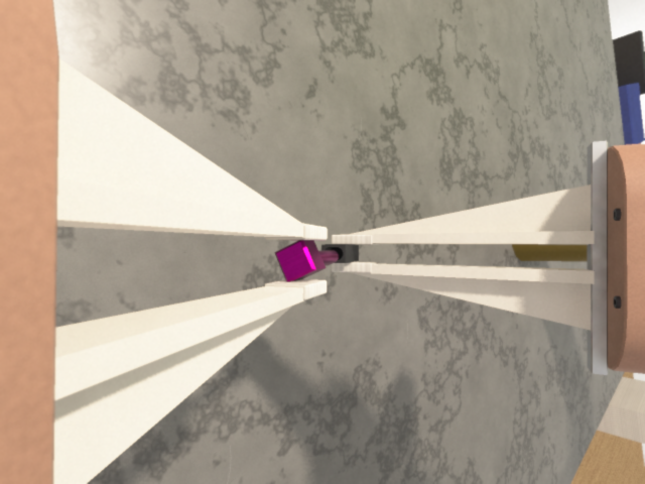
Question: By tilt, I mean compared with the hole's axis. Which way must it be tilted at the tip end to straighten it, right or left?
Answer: left
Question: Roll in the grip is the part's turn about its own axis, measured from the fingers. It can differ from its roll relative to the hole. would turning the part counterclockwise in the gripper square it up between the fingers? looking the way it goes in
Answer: no
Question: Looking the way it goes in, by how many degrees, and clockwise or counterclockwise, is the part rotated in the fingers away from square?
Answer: It's rotated 25° counterclockwise away from square.
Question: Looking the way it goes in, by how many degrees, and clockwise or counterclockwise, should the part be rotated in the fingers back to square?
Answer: It should be rotated 25° clockwise back to square.
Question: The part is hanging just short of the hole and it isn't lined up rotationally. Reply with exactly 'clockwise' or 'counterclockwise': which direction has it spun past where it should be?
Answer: counterclockwise
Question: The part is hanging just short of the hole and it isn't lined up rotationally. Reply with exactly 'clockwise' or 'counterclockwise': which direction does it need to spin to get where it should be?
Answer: clockwise
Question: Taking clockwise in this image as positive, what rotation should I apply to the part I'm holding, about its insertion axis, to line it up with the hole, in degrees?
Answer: +24°
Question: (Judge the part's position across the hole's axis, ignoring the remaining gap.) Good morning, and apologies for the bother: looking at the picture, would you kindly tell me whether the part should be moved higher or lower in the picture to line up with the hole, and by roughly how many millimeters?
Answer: Higher, by 2 mm
